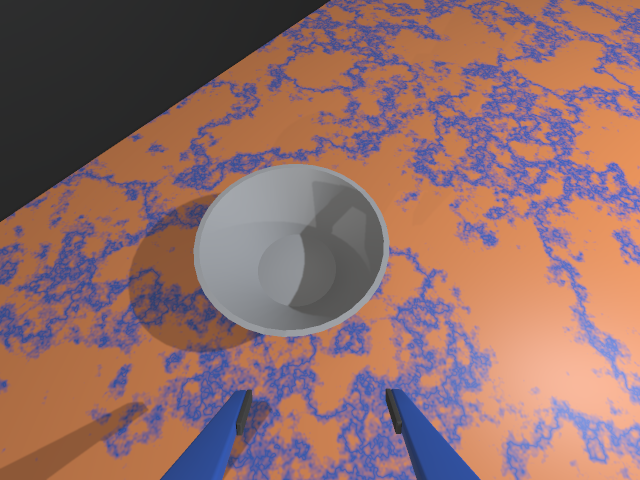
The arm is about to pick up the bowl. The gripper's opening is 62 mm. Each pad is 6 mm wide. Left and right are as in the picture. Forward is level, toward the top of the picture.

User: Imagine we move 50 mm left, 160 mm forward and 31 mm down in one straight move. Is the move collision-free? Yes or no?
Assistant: No

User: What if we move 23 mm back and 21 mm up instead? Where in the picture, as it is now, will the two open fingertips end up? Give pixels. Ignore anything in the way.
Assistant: (234, 463) and (402, 462)

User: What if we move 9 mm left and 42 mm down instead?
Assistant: (250, 397) and (355, 396)

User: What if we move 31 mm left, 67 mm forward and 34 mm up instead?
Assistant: (188, 233) and (319, 232)

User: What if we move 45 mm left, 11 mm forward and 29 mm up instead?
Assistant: (129, 359) and (284, 358)

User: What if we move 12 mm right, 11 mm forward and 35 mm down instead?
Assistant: (286, 376) and (392, 375)

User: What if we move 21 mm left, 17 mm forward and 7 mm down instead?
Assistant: (218, 357) and (339, 356)
